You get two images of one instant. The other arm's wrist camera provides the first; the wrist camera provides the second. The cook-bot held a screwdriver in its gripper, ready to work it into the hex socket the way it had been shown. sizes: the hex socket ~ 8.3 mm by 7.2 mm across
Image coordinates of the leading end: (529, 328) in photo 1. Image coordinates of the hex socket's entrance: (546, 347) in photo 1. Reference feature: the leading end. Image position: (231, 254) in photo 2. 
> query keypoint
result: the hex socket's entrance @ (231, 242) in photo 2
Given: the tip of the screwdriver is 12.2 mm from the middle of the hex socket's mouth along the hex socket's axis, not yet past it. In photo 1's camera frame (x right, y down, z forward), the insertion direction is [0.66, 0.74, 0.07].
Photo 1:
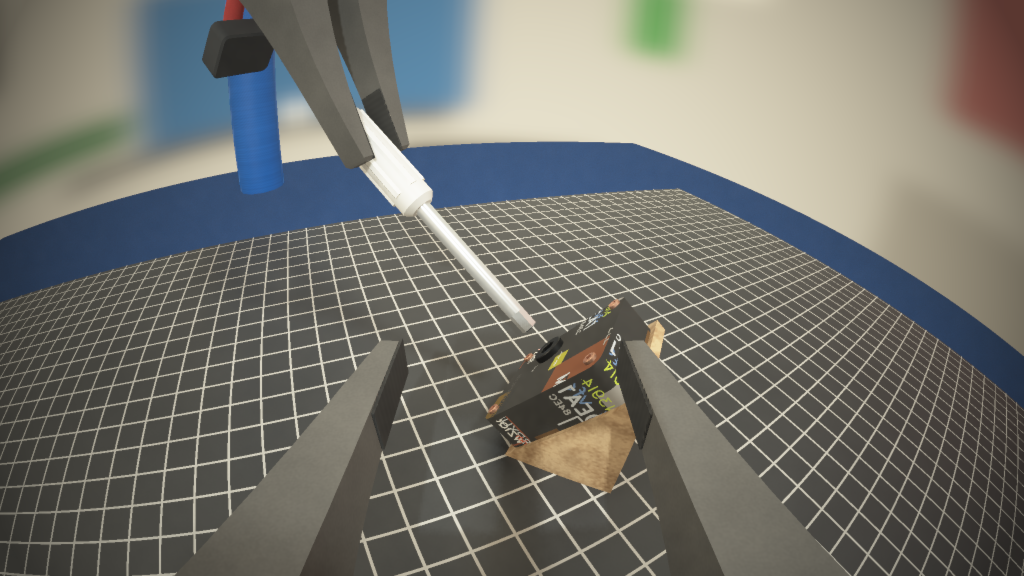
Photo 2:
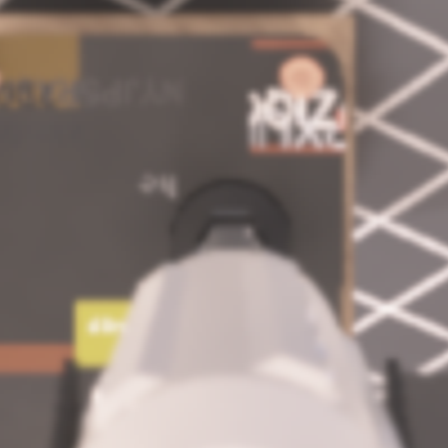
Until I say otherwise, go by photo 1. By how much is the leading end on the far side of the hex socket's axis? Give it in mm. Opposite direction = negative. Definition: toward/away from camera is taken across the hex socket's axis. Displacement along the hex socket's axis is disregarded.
-0.1
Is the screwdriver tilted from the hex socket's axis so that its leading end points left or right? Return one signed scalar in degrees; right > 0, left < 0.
0
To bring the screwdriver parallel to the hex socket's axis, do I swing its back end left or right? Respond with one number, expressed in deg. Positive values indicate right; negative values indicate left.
0
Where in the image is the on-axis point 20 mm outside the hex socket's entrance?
(518, 316)
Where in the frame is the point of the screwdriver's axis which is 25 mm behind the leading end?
(493, 288)
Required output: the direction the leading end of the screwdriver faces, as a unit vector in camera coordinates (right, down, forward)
[0.66, 0.74, 0.07]
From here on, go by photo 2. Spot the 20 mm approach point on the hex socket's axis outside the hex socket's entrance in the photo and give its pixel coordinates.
(231, 260)
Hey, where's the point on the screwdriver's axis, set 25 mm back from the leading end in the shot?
(231, 279)
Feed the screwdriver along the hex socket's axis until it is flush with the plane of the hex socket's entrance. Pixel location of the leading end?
(231, 243)
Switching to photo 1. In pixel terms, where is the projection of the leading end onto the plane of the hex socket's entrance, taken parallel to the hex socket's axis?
(546, 347)
